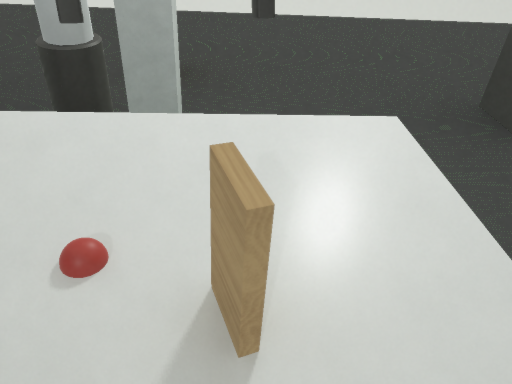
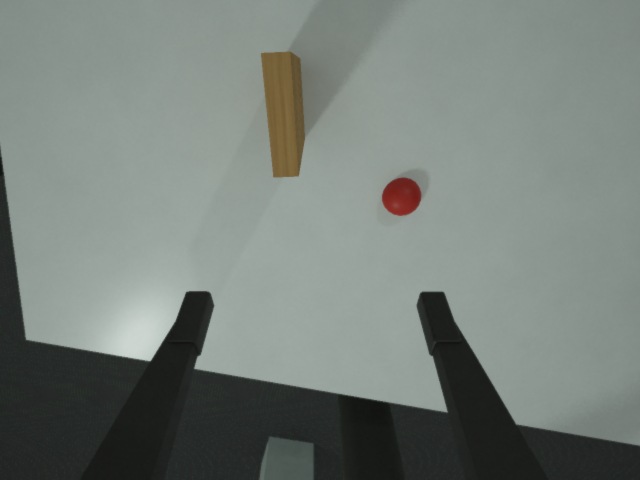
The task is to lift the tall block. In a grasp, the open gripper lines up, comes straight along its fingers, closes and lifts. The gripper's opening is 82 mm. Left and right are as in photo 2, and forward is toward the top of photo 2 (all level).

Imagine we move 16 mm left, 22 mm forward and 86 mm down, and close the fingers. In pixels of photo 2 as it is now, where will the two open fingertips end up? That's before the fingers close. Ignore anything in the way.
(218, 183) and (357, 184)

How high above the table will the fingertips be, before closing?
70 mm

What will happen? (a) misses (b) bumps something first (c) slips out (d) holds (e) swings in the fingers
a
